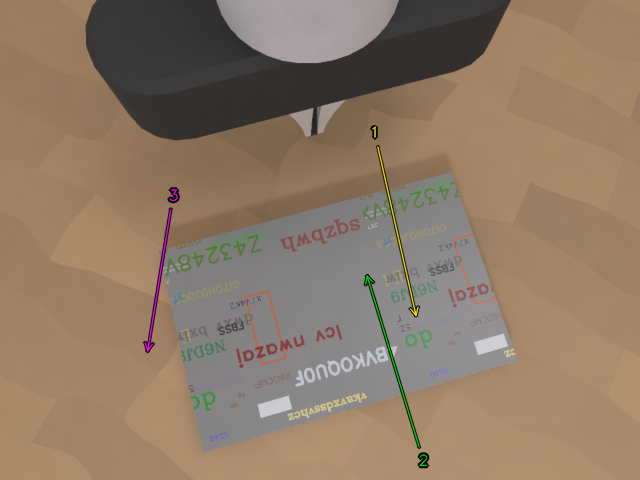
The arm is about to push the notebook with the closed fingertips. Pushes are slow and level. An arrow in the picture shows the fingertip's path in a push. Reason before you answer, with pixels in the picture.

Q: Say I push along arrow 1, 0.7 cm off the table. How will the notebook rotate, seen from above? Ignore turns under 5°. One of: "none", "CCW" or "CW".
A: Center of mass: (333, 306)
Path: (377, 146) to (415, 315)
Looking along the push, its line passes 3.9 cm left of the center of mass.
Pushing on the left turns it clockwise.
Answer: CW
